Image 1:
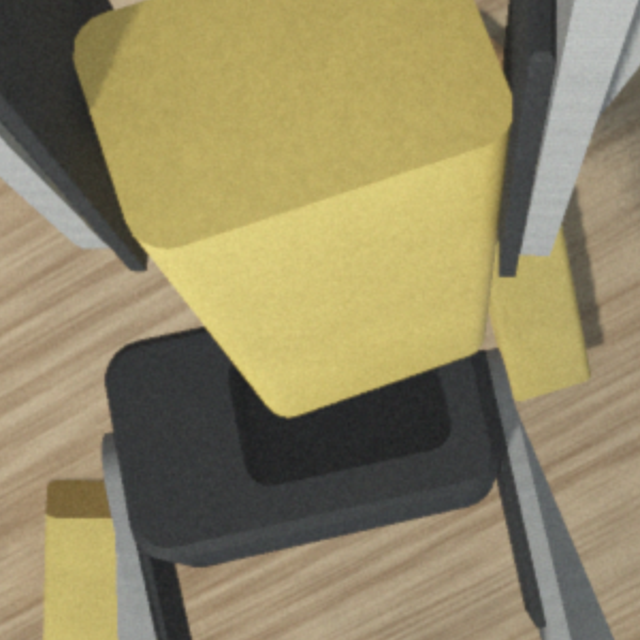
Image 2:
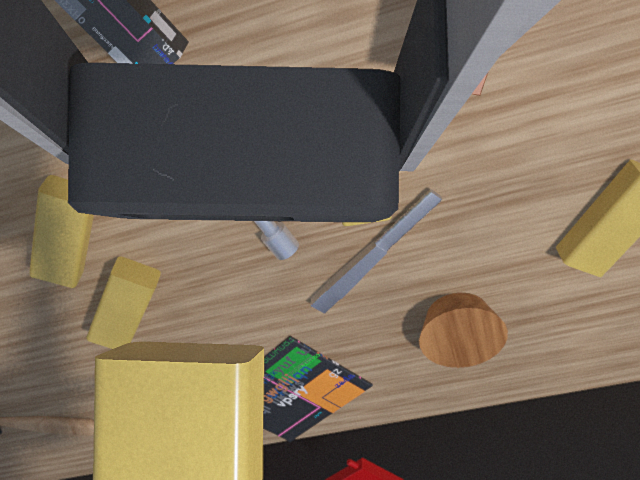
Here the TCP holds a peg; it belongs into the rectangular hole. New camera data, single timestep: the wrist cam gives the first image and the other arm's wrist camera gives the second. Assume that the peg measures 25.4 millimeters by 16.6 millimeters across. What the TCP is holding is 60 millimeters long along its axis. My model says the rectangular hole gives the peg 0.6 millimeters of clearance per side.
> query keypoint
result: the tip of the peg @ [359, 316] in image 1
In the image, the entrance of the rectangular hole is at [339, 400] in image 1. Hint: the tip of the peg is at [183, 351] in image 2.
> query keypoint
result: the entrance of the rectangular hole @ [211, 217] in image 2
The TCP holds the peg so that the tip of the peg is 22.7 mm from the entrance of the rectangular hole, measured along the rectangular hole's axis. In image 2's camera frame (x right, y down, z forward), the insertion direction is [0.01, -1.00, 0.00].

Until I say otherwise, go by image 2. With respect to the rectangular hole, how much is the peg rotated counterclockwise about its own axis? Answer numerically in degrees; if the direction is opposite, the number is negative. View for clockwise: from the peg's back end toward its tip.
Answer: 7

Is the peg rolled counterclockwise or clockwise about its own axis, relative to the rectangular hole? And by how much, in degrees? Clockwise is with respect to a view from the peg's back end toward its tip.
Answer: 7° counterclockwise

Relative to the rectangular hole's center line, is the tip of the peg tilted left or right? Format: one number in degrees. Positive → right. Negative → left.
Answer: 0

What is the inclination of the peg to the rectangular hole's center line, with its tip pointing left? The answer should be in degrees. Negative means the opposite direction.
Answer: 0

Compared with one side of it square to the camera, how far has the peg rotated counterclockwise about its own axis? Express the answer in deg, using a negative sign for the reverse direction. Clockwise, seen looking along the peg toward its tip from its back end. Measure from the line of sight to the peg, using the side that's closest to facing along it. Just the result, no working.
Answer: 19

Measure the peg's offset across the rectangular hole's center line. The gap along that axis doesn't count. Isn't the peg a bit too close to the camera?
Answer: No

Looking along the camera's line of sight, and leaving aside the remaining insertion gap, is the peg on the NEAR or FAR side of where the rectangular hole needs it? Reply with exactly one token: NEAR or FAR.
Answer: FAR

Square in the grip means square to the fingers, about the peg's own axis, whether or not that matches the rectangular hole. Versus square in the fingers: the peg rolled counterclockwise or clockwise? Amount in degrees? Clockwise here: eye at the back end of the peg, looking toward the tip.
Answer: 20° counterclockwise
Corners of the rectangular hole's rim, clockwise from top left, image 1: [223, 356], [426, 312], [456, 444], [249, 491]
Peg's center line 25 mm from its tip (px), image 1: [340, 246]
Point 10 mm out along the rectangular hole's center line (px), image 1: [332, 384]
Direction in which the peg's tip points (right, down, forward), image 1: [-0.03, 0.20, 0.98]
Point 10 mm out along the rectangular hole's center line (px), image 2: [211, 279]
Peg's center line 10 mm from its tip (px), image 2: [183, 410]
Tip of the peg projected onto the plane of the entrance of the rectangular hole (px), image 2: [185, 218]
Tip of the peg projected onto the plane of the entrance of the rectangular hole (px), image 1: [371, 360]

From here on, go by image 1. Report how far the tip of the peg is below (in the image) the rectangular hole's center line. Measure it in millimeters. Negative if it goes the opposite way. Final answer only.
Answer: -5
